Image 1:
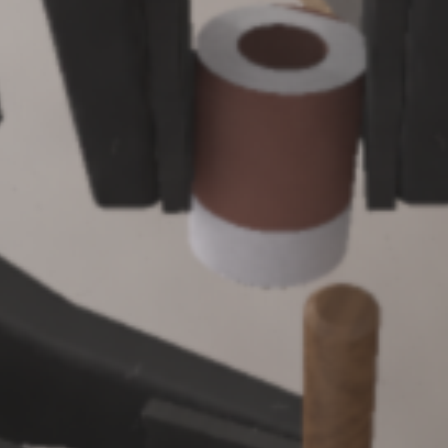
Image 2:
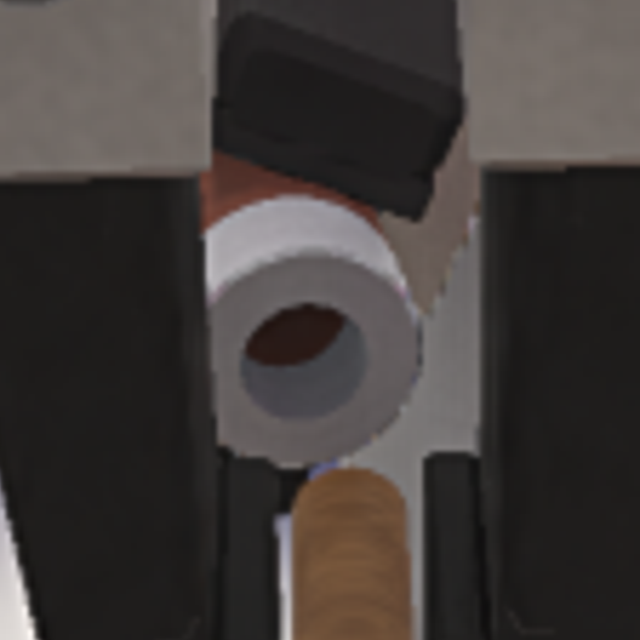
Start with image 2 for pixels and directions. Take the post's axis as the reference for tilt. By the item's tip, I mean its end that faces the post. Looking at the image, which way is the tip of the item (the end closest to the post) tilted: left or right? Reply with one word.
right
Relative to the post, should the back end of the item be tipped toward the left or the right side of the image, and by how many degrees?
Toward the right side, 10 degrees
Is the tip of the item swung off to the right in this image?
Yes.
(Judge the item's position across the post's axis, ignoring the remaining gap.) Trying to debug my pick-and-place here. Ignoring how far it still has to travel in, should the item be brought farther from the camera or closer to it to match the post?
Farther
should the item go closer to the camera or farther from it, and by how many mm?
farther from the camera, 7.6 mm
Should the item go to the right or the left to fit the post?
It should go to the right.
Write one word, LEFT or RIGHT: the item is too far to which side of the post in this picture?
LEFT
